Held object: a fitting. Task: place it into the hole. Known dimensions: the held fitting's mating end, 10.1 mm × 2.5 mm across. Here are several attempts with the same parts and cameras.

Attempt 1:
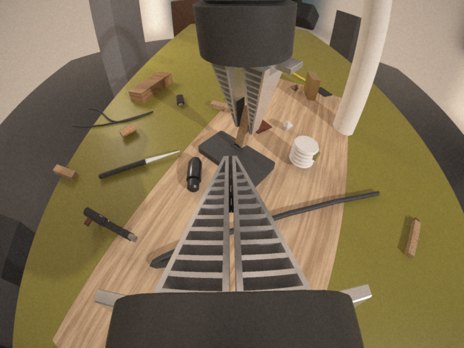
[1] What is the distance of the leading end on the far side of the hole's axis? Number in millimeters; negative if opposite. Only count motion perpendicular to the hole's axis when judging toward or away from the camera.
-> -5.4

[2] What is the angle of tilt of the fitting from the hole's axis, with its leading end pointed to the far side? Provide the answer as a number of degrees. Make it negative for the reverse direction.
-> 6
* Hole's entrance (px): [237, 145]

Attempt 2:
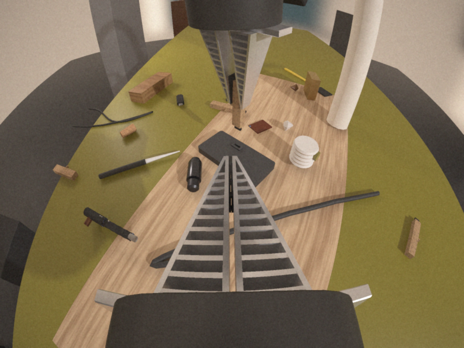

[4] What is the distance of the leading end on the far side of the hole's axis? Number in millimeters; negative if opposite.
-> 0.0

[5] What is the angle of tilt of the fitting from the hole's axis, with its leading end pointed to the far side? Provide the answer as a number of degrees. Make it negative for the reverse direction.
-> 0
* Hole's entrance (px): [237, 145]

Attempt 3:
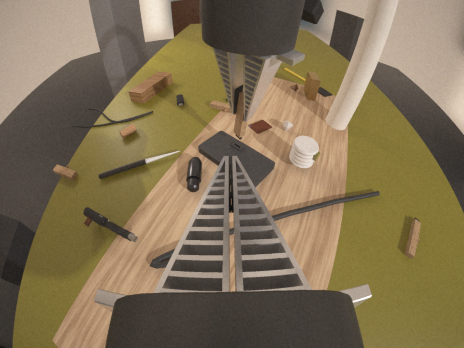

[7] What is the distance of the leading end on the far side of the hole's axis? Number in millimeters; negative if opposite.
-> 1.3

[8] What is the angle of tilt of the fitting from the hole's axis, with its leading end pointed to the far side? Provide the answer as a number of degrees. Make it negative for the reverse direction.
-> 3
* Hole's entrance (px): [237, 145]

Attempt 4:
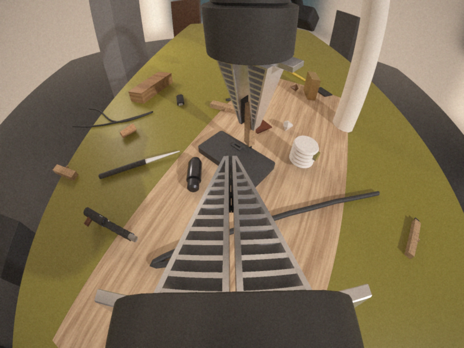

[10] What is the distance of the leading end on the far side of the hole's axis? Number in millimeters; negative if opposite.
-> -0.1

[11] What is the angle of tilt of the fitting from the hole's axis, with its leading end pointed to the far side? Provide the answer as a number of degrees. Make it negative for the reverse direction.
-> 0
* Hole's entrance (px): [237, 145]

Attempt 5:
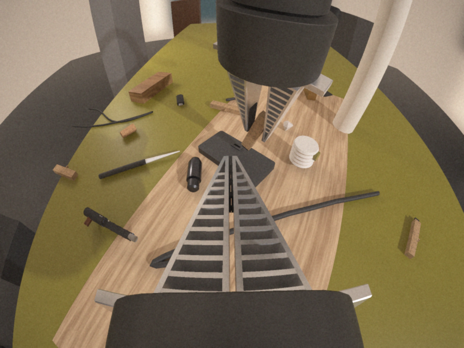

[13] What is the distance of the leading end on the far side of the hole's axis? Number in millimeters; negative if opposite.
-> -12.3

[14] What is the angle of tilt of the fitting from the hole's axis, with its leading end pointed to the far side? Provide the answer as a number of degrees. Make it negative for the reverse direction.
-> 14
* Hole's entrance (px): [237, 145]

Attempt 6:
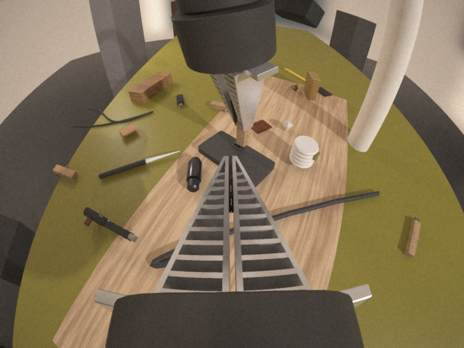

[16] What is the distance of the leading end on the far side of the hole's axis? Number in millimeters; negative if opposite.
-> -4.2

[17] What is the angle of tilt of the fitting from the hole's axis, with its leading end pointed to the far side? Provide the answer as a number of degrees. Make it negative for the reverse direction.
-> -1
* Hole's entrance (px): [237, 145]

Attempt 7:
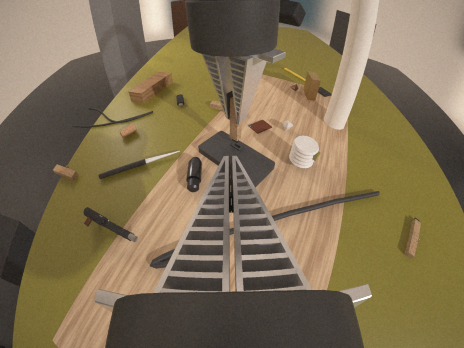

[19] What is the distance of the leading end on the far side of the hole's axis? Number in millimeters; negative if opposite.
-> 4.4

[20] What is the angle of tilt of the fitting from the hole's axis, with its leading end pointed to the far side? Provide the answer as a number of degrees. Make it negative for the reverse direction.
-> 0
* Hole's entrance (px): [237, 145]

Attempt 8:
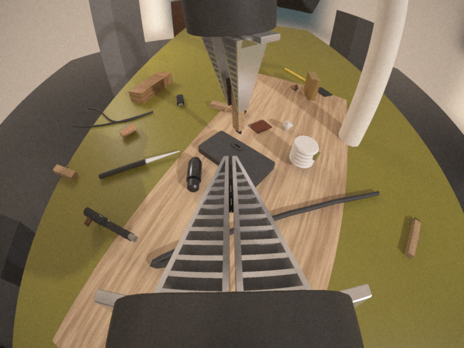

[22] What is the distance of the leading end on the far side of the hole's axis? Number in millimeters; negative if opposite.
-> 1.5

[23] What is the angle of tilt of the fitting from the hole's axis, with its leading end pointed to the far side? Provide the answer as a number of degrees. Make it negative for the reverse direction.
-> -3
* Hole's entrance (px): [237, 145]
